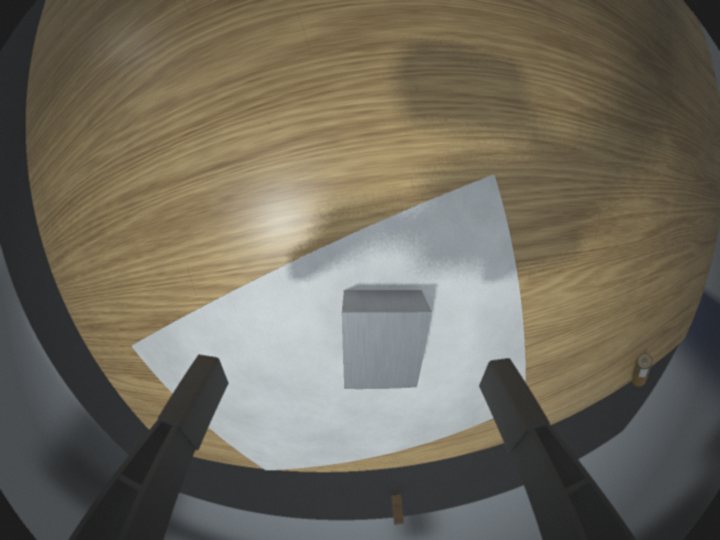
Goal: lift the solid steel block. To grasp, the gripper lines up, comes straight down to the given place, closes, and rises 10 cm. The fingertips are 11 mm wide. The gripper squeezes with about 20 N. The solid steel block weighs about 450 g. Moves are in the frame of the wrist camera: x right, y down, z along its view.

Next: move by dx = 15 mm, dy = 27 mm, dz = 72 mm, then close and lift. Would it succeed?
Yes.

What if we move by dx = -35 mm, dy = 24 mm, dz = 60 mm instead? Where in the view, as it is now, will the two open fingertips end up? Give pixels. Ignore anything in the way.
[225, 366] and [376, 376]

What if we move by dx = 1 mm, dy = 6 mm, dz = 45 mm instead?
[267, 351] and [446, 353]

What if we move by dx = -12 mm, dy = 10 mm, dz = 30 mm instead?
[234, 366] and [429, 372]

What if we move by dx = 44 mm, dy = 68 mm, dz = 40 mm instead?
[350, 455] and [501, 438]
